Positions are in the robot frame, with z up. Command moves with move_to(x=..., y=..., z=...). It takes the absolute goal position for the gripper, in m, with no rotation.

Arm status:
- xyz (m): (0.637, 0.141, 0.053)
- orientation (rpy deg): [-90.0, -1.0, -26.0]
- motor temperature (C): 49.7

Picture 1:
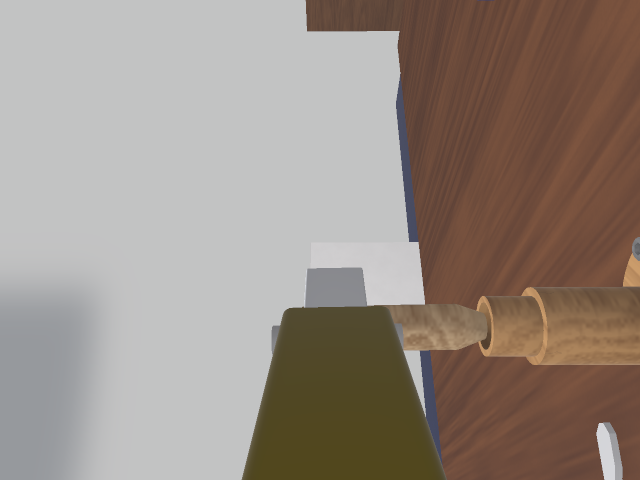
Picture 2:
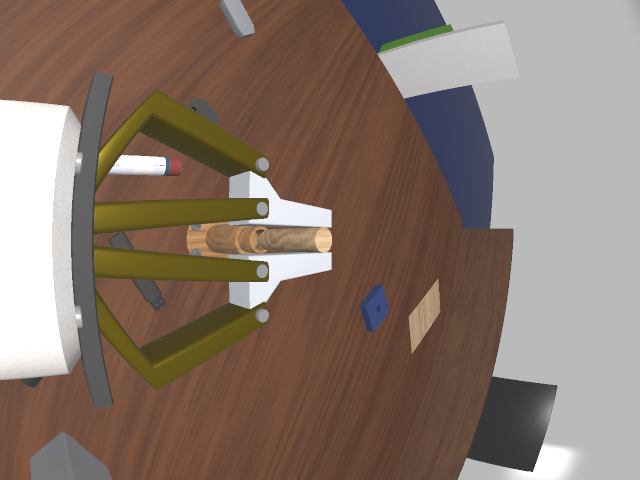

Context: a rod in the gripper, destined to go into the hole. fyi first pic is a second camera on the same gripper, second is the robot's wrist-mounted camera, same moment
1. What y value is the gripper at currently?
0.141 m
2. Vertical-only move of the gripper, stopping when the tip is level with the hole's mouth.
move_to(x=0.637, y=0.141, z=0.053)
